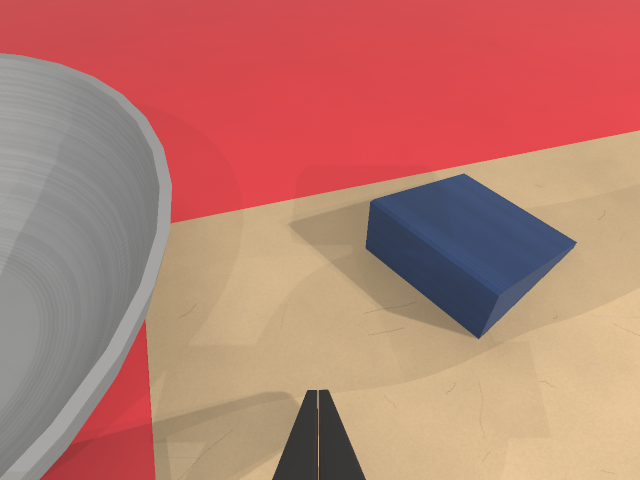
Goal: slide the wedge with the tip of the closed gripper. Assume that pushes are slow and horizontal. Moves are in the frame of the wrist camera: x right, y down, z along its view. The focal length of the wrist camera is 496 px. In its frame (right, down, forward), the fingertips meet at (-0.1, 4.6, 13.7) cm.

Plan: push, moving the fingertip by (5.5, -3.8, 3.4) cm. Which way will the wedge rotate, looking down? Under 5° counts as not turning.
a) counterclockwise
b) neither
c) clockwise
a

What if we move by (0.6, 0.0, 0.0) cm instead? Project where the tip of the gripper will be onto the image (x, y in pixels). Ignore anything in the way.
(338, 407)
